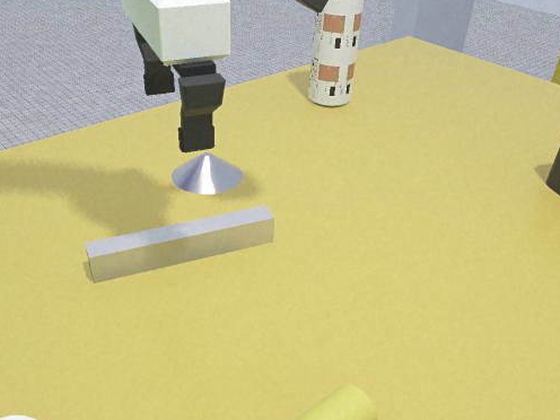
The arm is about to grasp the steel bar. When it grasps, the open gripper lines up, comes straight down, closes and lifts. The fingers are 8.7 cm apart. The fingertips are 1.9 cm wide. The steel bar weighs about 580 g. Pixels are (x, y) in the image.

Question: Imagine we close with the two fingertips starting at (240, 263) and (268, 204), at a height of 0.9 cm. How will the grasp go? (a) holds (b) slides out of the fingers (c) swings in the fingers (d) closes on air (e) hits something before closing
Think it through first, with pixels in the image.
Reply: Way in: clear.
The fingers overlap it by 1.6 cm from their tips.
Width at the pads: 3.4 cm
Once gripped, the pads press on it about 5° from head-on.
Weight: about 580 g
Center of mass: (183, 242), 6.3 cm horizontally from the middle of where it's gripped
That's more twist than the pads can resist.
Answer: c
